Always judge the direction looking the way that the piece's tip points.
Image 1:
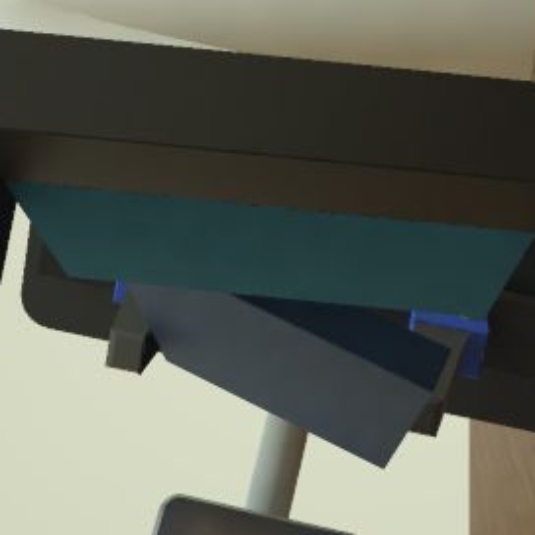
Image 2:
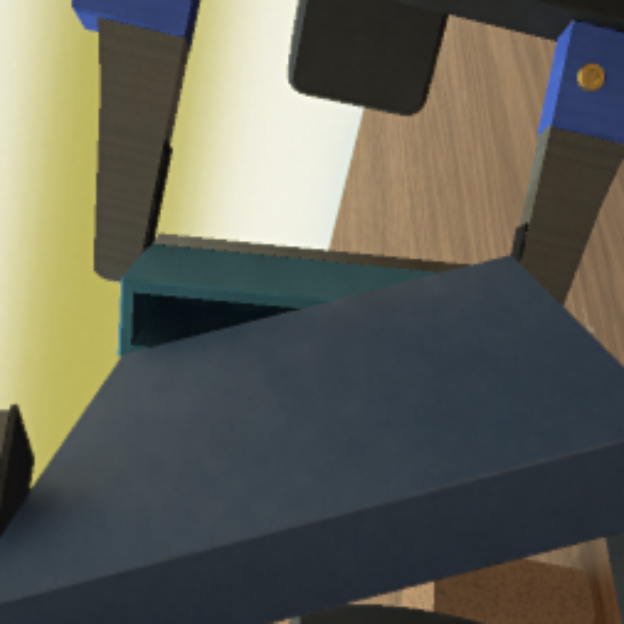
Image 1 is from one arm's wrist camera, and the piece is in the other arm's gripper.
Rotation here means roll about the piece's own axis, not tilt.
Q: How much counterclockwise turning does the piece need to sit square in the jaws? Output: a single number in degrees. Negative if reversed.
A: -14
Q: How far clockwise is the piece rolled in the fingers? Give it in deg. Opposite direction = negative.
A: -14
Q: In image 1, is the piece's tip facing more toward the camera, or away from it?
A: Toward
